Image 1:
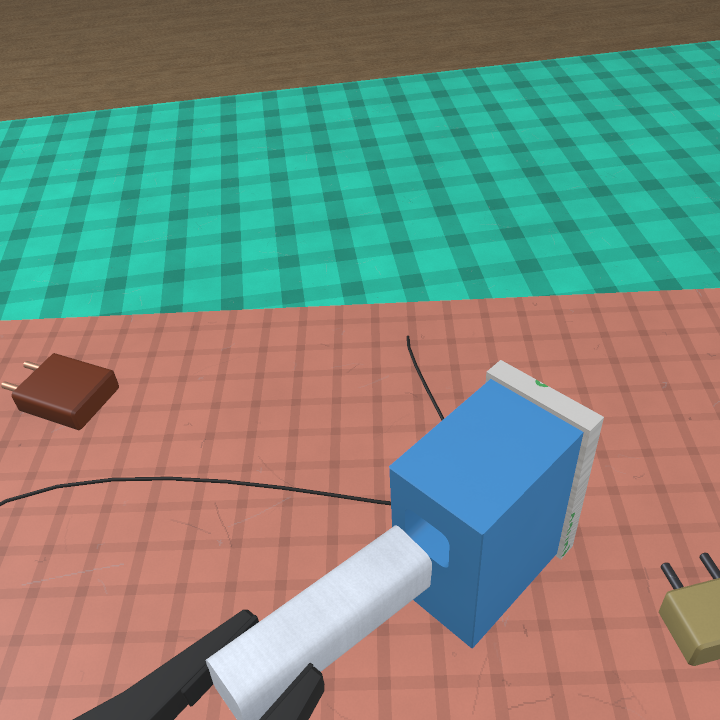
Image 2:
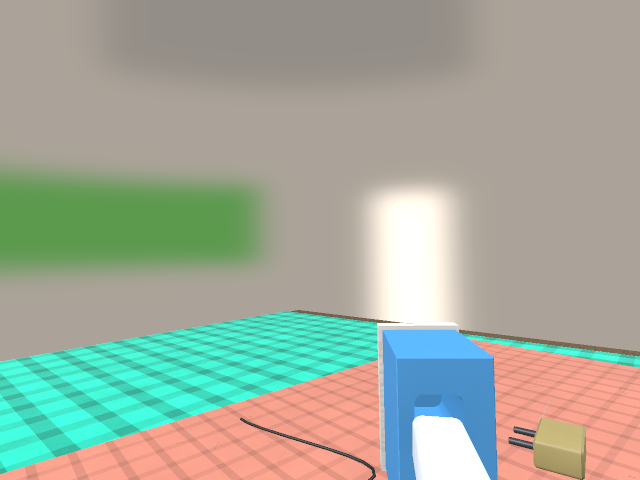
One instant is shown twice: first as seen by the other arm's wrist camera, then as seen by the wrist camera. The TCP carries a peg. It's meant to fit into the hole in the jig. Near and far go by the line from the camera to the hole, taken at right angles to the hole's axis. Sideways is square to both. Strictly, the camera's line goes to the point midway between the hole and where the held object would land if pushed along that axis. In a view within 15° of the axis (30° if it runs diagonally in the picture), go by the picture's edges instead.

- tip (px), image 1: [411, 556]
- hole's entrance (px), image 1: [426, 538]
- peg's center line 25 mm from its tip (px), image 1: [363, 592]
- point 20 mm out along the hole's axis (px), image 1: [391, 571]
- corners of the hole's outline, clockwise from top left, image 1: [404, 505], [449, 538], [448, 571], [405, 538]
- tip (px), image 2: [438, 442]
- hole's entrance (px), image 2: [439, 419]
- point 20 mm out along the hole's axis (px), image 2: [451, 440]
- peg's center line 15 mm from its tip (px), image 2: [443, 458]
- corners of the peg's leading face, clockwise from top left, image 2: [412, 414], [463, 418], [465, 470], [412, 466]
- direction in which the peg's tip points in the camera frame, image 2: [0.17, 0.07, 0.98]
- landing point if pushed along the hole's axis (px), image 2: [434, 435]
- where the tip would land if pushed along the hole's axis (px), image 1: [422, 546]

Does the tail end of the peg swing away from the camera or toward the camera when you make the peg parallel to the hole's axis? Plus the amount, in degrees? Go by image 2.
5° away

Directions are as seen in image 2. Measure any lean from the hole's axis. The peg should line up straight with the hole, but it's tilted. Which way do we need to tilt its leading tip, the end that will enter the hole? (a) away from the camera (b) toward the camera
b

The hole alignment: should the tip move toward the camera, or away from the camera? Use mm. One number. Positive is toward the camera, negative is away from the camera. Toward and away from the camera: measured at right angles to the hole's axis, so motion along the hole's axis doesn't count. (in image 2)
+5.9

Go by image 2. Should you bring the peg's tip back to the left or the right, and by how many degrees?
The left, 4°
